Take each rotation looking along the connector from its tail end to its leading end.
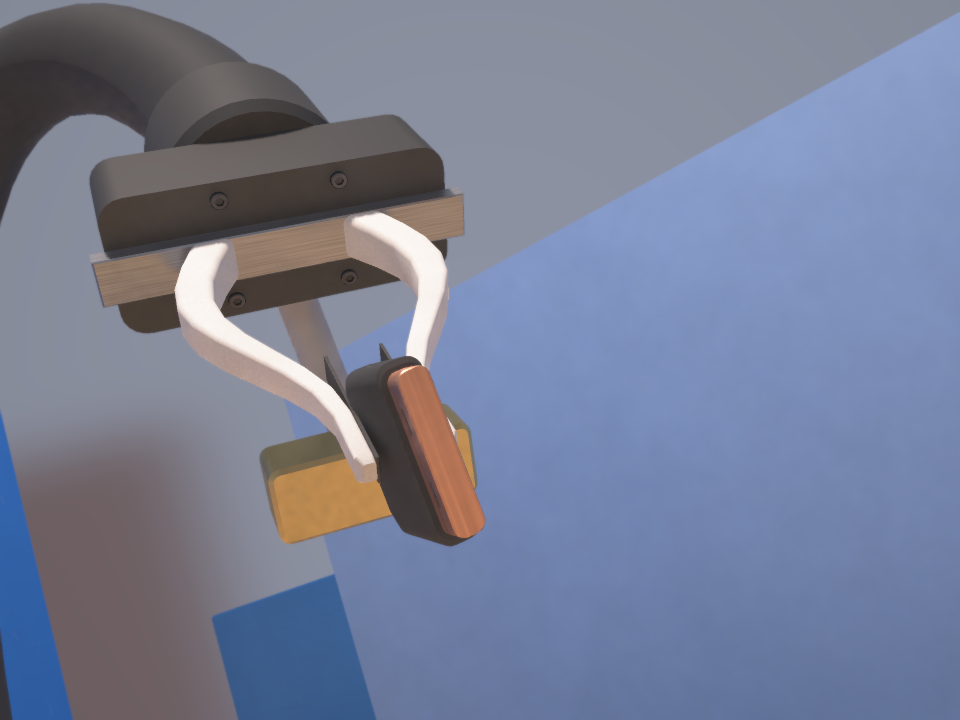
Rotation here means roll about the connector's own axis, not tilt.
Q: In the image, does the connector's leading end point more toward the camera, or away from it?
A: toward

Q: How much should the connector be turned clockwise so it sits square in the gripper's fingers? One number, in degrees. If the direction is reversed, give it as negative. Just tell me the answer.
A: -7.9
